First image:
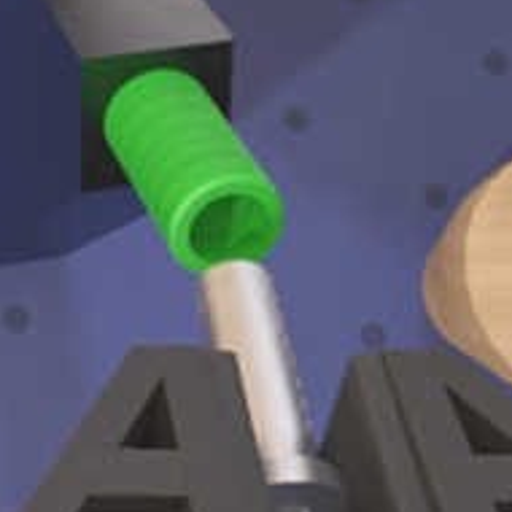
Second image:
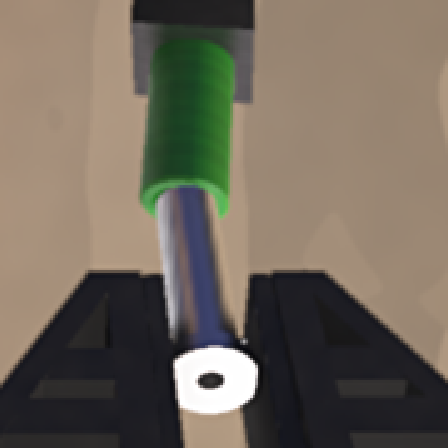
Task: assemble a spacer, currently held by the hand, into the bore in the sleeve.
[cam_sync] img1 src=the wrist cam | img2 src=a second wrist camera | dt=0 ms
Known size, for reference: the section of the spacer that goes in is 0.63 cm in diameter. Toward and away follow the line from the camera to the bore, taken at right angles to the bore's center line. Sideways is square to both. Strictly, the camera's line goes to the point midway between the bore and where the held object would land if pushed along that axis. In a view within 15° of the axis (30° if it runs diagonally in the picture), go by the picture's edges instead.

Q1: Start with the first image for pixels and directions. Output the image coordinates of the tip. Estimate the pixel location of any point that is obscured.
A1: (233, 288)
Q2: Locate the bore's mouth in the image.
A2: (229, 229)
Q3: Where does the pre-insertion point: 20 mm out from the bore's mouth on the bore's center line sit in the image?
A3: (333, 390)
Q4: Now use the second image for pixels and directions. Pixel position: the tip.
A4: (186, 207)
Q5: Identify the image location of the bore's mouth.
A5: (183, 204)
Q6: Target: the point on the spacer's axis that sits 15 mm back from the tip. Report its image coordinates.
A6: (203, 328)
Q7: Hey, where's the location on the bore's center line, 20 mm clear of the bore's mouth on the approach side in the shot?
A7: (171, 390)
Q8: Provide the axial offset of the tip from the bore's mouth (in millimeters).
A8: 2.6
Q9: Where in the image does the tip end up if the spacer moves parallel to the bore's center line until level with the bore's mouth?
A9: (187, 185)
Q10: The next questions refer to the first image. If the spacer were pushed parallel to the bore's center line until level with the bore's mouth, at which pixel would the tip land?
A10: (221, 269)
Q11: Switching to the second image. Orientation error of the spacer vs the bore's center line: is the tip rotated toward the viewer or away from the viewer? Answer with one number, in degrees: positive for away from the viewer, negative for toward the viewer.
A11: 13
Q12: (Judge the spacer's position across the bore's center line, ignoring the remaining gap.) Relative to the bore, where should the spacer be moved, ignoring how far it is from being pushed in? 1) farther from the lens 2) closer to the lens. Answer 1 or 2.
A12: 1
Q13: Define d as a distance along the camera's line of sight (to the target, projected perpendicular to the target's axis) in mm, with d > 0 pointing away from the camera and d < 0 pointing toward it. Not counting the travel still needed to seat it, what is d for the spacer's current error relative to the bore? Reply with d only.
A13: -3.9
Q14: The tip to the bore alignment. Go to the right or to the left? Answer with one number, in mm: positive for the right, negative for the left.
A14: -0.3
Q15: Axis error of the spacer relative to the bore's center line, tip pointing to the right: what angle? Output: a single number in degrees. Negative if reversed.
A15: -9
